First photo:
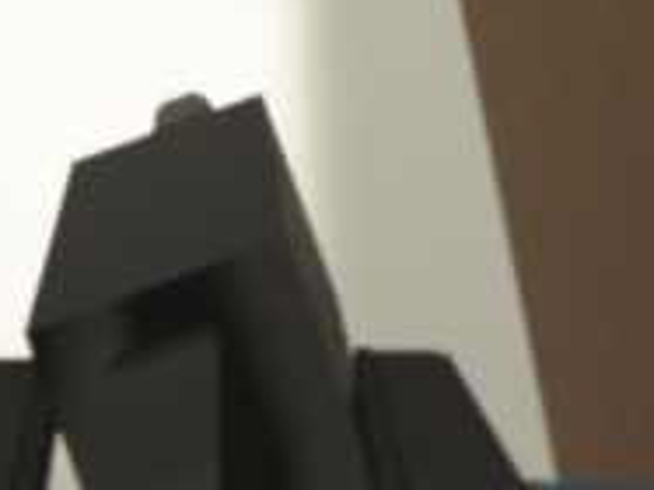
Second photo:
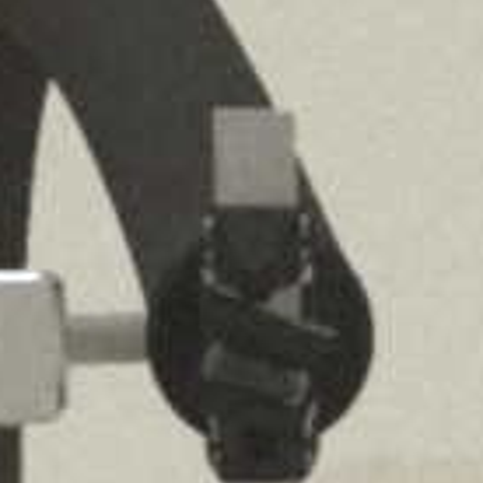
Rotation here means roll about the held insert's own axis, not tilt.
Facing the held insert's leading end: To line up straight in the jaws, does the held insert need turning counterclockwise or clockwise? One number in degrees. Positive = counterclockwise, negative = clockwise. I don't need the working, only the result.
19.3
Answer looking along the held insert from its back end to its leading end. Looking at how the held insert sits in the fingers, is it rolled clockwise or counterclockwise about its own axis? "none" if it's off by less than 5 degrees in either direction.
Counterclockwise
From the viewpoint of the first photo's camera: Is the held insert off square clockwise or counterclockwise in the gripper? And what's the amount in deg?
Counterclockwise, 19.3 degrees
